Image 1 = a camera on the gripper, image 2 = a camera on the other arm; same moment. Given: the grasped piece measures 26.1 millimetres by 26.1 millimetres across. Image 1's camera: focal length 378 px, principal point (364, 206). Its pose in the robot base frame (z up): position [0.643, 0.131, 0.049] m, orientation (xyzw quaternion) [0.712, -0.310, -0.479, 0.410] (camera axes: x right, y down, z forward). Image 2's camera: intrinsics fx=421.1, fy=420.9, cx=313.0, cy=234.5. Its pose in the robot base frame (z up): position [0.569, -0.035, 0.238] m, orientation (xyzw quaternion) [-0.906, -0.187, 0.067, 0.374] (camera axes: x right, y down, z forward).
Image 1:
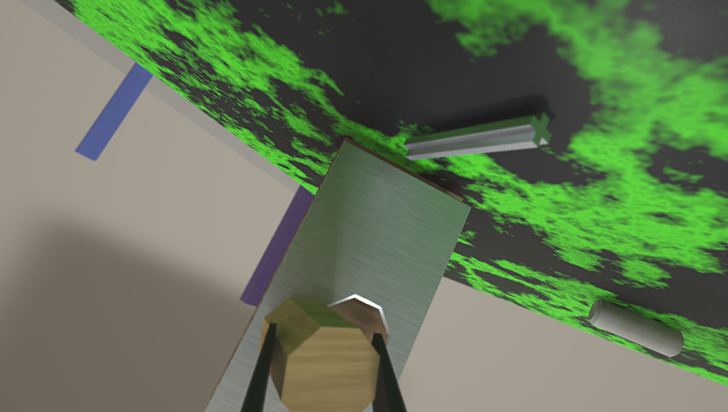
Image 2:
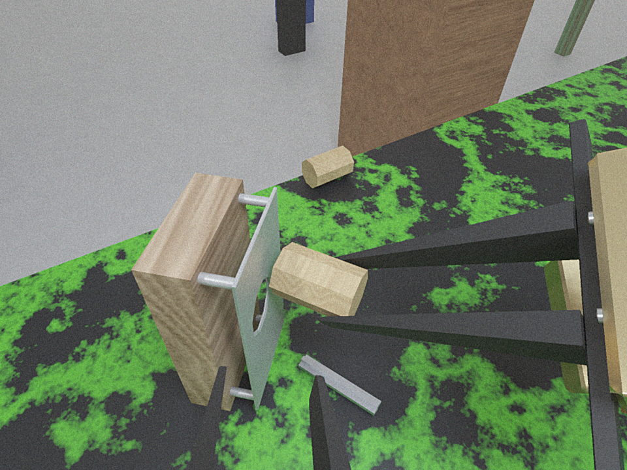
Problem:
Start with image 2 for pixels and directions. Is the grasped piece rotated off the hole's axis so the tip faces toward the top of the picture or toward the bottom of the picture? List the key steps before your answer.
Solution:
Tip at (282, 268)
30 mm back along its center line: (336, 289)
If it were straight, that would be at (340, 277)
The difference has a component of 12.2 px toward the bottom of the picture
At about 2.01 px/mm, that's 12.2 / 2.01 = 6.1 mm
Its back end leans asin(6.1 / 30) = 12° that way, so its tip points toward the top of the picture
So: up
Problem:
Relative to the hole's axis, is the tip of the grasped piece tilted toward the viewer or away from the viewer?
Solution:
away
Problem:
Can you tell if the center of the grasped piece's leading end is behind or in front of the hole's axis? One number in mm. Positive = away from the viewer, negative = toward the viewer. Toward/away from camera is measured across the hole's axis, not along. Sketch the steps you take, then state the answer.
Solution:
Image 2: tip at (282, 268), hole at (261, 305)
Image 1: tip at (297, 334), hole at (352, 335)
Let g be the gap along the axis, d the offset away from image 2's camera, and s the offset downward in image 2
s ≈ -20.4 mm
In image 2 it looks 6.8 mm out along the axis: 0.98 g + 0.22 d + 0.01 s = 6.8
In image 1 it looks -12.8 mm out along the axis: 0.23 g - 0.86 d + 0.45 s = -12.8
Solving: g = 5.9 mm, d = 5.8 mm
So: 5.8
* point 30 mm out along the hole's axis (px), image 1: (366, 353)
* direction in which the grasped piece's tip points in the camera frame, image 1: [-0.39, 0.04, 0.92]
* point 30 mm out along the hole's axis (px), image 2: (321, 316)
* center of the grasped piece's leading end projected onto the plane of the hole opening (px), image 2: (271, 266)
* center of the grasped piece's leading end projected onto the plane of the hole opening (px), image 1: (297, 331)
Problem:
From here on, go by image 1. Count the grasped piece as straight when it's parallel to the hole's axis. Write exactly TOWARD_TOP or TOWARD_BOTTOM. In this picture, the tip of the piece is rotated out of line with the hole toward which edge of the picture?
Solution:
TOWARD_TOP
